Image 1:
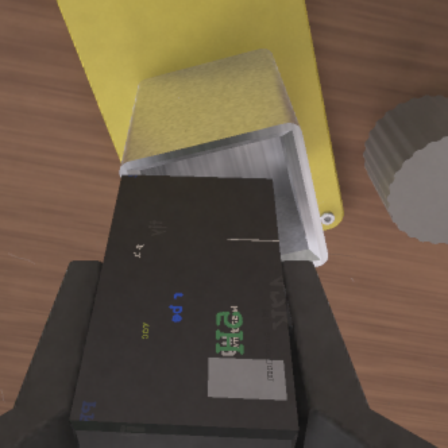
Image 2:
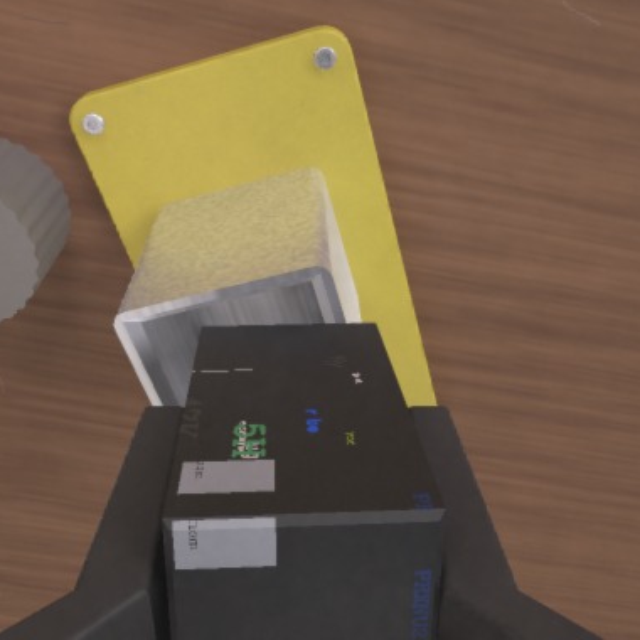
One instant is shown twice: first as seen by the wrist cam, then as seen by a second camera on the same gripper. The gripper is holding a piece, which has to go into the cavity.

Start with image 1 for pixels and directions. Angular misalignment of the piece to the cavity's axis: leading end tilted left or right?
Right
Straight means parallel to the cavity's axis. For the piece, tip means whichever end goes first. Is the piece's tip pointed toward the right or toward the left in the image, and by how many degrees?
Toward the right, 3°
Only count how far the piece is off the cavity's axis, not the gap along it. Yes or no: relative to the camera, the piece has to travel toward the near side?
No
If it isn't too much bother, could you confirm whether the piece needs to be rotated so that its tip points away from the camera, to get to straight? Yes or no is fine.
Yes
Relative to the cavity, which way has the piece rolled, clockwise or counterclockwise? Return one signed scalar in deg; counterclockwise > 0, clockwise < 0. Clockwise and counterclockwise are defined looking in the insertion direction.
-16
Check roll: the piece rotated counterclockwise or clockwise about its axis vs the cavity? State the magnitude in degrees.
16° clockwise
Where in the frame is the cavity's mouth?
(228, 216)
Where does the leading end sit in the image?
(196, 224)
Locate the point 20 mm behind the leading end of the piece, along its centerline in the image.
(192, 309)
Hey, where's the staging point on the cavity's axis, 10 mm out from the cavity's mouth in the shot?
(231, 247)
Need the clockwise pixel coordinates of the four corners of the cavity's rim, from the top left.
(138, 175), (284, 140), (310, 254), (180, 282)
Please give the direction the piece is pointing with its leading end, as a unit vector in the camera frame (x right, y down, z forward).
[0.05, -0.61, 0.79]
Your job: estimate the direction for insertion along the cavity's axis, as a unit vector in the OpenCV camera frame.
[0.00, -0.47, 0.88]
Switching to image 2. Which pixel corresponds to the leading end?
(289, 398)
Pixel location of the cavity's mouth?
(250, 378)
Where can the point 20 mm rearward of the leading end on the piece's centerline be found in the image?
(294, 472)
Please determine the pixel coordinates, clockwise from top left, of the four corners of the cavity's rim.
(137, 328), (311, 287), (355, 423), (198, 456)
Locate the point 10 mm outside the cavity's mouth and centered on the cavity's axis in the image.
(247, 417)
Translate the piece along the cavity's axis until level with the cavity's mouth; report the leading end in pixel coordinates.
(289, 383)
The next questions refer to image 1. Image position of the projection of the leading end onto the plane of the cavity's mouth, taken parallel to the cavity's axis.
(196, 212)
